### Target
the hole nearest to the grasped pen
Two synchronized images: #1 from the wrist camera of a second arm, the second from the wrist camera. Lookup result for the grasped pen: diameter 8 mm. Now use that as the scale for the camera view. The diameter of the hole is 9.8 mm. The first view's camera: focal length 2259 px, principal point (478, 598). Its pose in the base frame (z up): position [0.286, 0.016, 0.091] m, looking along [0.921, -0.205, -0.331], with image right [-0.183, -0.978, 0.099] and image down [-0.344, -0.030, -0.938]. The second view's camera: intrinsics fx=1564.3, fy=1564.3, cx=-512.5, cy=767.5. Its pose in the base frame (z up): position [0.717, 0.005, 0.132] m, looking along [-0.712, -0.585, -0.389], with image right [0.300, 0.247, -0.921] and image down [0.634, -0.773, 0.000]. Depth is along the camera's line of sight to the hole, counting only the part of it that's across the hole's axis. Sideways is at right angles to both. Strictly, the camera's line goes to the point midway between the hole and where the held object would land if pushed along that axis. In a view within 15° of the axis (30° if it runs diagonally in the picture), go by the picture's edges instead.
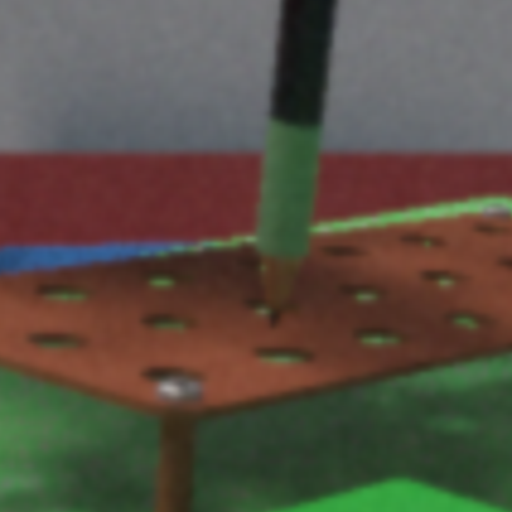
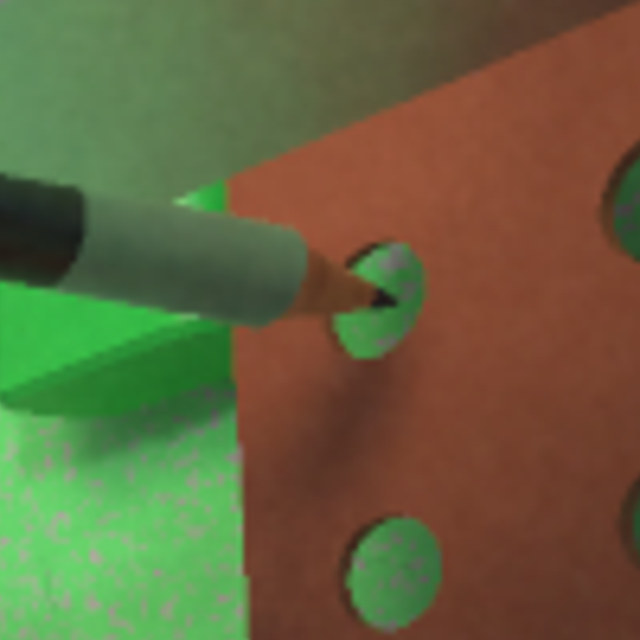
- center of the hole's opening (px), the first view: (284, 354)
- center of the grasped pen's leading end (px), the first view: (273, 327)
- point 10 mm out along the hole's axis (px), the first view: (289, 289)
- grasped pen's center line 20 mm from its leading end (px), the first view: (287, 201)
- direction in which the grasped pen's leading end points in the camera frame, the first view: [-0.14, 0.88, 0.46]
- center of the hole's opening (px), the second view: (372, 300)
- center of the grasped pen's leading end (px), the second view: (395, 302)
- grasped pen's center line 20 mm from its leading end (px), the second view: (192, 263)
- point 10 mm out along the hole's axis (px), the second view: (288, 286)
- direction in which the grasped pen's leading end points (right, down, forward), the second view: [0.96, 0.08, 0.27]
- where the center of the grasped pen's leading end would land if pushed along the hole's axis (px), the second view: (420, 306)
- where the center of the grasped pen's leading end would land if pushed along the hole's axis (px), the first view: (271, 346)
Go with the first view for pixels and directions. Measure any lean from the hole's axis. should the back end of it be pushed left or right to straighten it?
left
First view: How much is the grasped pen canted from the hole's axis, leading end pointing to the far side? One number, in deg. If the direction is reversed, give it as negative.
8.3
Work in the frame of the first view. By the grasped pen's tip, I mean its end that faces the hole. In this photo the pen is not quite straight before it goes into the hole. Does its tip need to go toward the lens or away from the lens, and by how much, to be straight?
Toward the lens, 8.3°
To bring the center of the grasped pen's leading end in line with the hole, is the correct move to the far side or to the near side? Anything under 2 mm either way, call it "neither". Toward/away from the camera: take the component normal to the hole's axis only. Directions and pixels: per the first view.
near side
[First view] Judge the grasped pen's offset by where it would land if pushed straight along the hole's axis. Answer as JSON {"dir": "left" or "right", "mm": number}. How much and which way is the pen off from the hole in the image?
{"dir": "left", "mm": 2.0}
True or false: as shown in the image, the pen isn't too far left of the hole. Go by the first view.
False
